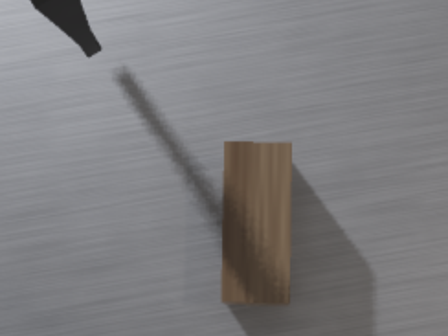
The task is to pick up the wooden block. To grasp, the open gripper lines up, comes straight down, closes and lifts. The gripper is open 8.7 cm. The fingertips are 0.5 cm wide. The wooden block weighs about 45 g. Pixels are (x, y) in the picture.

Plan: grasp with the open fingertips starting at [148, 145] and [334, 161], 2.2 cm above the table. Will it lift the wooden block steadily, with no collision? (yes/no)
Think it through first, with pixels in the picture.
Way in: clear.
The fingers overlap it by 1.3 cm from their tips.
Width at the pads: 3.0 cm
Once gripped, the pads press on it about 5° from head-on.
Weight: about 45 g
Center of mass: [257, 227], 3.4 cm horizontally from the middle of where it's gripped
The pads can hold that.
Answer: yes
